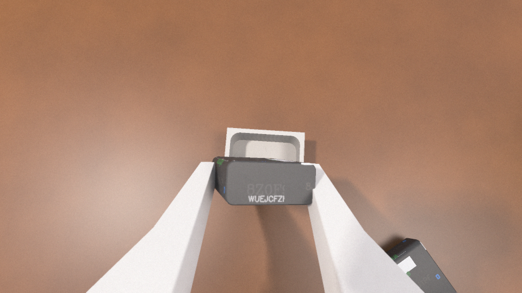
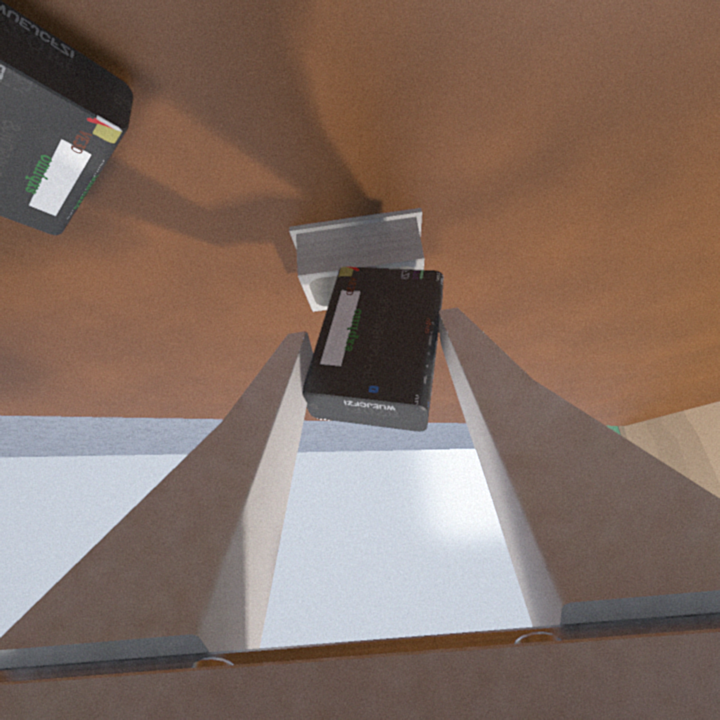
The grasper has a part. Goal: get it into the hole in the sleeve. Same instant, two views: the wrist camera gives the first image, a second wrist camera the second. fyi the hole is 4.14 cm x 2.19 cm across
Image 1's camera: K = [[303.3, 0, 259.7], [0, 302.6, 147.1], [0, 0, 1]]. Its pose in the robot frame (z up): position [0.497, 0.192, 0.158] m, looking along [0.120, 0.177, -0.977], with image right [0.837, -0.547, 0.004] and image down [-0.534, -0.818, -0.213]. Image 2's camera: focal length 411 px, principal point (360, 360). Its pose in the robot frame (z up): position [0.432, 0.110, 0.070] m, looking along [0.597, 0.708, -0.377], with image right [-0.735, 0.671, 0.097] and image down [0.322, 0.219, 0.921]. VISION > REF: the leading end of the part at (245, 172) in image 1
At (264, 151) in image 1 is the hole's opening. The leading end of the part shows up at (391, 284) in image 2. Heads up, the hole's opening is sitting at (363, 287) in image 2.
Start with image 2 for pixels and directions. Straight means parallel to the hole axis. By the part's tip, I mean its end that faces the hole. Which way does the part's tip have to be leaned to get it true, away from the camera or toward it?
Toward
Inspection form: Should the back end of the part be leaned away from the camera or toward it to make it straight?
The back end should be leaned 11.8° away from the camera.
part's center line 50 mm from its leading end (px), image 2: (364, 411)
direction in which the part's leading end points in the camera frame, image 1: [-0.26, 0.00, 0.97]
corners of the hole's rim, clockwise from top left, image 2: (306, 279), (417, 264), (415, 295), (317, 308)
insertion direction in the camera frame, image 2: [-0.10, -0.92, 0.38]
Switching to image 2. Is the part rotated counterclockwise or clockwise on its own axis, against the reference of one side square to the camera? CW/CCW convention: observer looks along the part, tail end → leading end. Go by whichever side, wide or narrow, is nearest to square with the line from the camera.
counterclockwise
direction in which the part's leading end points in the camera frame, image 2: [0.19, -0.83, 0.52]
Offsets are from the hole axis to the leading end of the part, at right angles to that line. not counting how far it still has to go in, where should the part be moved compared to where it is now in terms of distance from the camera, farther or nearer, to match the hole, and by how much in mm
farther, 14.0 mm
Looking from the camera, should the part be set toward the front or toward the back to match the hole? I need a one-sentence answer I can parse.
It should be set toward the back.
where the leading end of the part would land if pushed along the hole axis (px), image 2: (387, 263)
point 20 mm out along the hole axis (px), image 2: (369, 333)
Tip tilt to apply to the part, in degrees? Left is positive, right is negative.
+15.5°
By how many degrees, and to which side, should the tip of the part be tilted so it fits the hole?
15.5° to the left
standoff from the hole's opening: 9.1 mm
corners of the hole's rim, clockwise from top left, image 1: (231, 131), (300, 136), (299, 172), (227, 168)
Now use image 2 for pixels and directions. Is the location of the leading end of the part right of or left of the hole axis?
right
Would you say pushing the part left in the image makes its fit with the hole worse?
No
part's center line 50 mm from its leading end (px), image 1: (272, 183)
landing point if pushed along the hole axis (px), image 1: (245, 174)
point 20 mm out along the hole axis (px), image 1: (265, 144)
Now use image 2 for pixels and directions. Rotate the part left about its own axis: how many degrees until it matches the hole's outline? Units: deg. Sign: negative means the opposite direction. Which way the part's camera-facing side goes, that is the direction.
-2.9
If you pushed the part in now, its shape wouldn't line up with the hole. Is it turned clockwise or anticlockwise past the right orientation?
It's turned anticlockwise past it.
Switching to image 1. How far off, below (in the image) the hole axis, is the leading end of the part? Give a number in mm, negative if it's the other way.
13.5
